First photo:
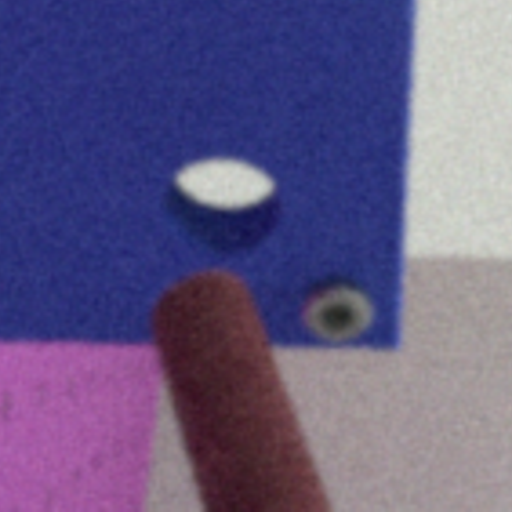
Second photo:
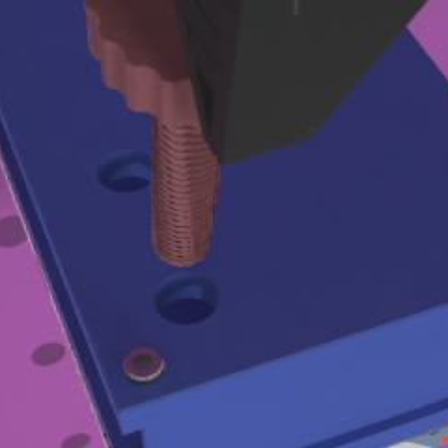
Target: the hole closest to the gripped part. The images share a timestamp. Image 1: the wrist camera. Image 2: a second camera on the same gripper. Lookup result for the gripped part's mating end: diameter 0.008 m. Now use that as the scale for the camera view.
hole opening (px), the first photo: (222, 208)
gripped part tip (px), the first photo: (199, 308)
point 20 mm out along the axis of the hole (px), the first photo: (201, 407)
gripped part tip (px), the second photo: (180, 240)
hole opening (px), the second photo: (186, 298)
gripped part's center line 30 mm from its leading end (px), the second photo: (190, 119)
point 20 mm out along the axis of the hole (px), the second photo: (178, 195)
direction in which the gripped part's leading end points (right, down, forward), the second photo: [-0.06, 0.20, 0.98]
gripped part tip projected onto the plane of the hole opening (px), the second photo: (184, 293)
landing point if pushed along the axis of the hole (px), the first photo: (211, 207)
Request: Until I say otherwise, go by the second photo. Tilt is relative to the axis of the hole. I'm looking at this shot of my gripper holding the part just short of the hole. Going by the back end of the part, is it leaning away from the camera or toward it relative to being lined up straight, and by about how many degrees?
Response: Toward the camera, 19°
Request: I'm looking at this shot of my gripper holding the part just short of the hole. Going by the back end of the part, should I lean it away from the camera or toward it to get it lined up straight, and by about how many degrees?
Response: Away from the camera, 19°
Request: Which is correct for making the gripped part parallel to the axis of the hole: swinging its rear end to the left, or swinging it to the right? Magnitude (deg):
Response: left, 4 degrees
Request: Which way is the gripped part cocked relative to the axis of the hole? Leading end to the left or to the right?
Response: left
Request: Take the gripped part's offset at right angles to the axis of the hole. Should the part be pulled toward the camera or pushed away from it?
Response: pulled
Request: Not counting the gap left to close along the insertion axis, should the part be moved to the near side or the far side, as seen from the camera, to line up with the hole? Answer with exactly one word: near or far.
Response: near
